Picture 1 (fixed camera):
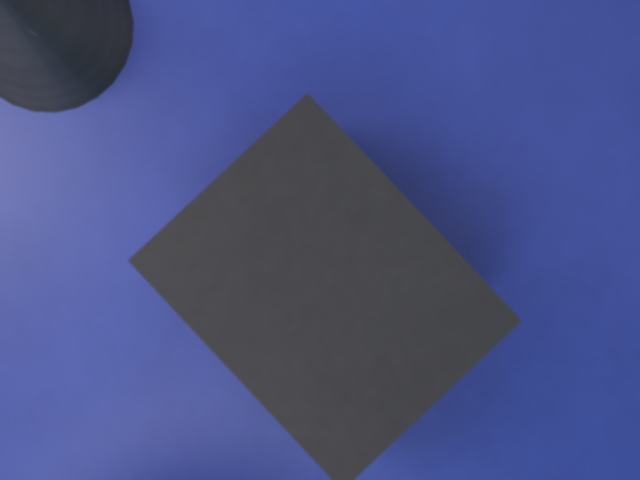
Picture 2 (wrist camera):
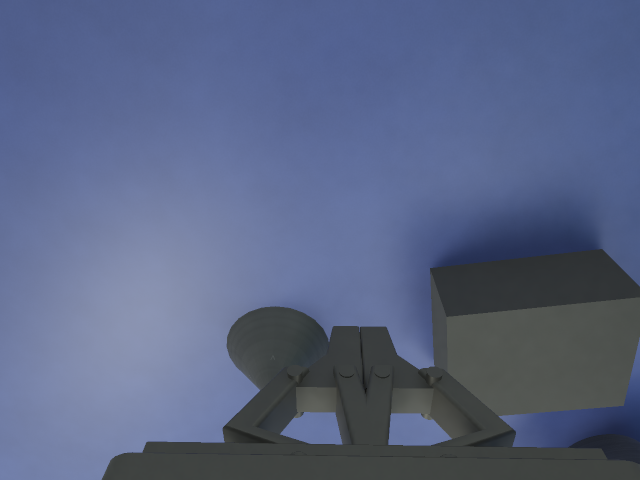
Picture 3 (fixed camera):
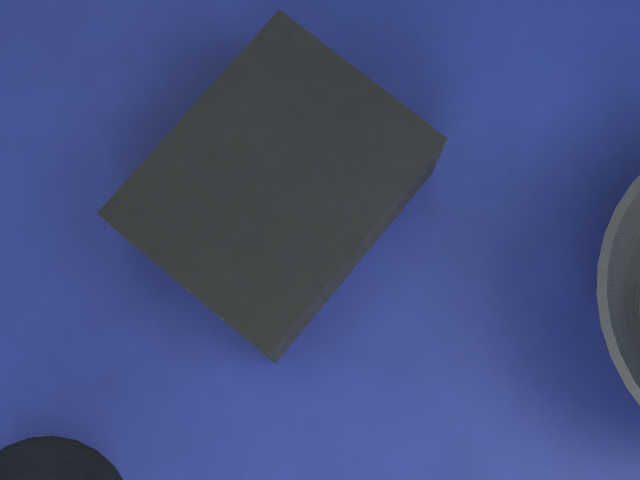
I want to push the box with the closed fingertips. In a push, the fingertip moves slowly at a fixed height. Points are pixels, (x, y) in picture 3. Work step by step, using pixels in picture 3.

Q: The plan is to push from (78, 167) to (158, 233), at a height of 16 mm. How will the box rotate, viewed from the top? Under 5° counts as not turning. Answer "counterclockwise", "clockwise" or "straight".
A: Center of mass: (277, 192)
Looking along the push, its line passes 41 mm right of the center of mass.
Pushing on the right turns it counterclockwise.
Answer: counterclockwise
